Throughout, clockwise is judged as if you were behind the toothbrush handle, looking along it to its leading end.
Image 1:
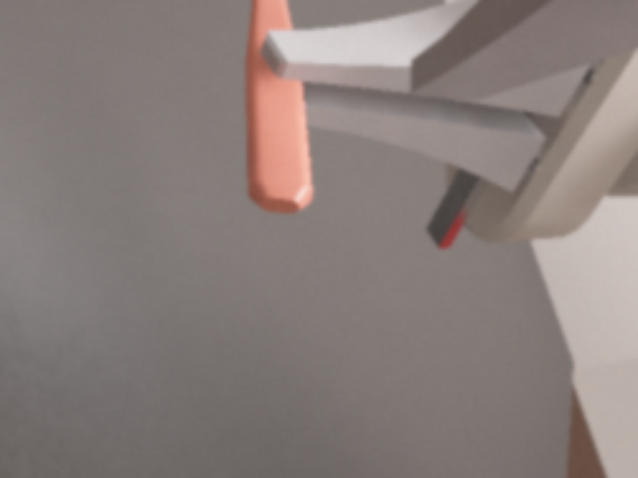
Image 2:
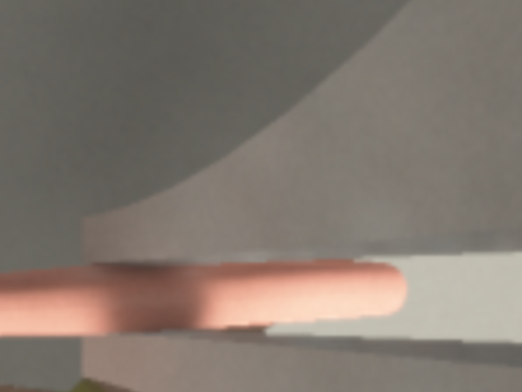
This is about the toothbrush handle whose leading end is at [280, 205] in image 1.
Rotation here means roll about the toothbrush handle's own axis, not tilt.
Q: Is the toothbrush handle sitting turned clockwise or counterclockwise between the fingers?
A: Clockwise

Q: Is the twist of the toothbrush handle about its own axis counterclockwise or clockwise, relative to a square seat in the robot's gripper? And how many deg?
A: 6° clockwise
